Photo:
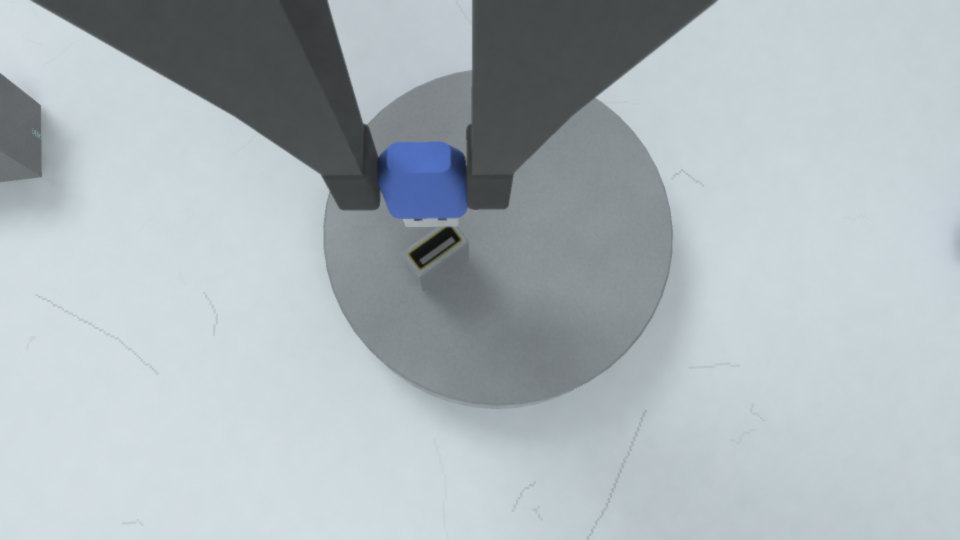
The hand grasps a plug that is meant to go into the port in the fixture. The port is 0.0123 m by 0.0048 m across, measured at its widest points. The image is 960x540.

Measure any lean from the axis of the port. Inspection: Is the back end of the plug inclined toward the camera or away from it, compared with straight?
The back end is inclined 2° away from the camera.
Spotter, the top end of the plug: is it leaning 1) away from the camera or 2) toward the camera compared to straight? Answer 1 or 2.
1
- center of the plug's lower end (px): (432, 217)
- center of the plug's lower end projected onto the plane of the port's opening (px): (434, 233)
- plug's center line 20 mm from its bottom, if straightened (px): (427, 189)
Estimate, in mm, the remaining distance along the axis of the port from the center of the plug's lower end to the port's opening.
Unclear from nearly end-on: about 0 to 20 mm. A look from the side would settle it.
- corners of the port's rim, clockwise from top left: (408, 253), (449, 224), (461, 239), (420, 269)
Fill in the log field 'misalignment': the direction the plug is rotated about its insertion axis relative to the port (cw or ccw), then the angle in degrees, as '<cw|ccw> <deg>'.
cw 36
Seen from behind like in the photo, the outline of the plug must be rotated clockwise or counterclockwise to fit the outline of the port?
counterclockwise
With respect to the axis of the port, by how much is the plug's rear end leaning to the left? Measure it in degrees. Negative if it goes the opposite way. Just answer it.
1
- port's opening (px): (435, 246)
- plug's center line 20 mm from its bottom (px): (425, 186)
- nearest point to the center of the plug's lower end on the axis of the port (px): (432, 232)
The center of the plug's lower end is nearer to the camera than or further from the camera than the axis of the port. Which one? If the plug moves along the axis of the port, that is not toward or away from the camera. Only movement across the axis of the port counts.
further
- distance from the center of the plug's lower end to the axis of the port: 3 mm
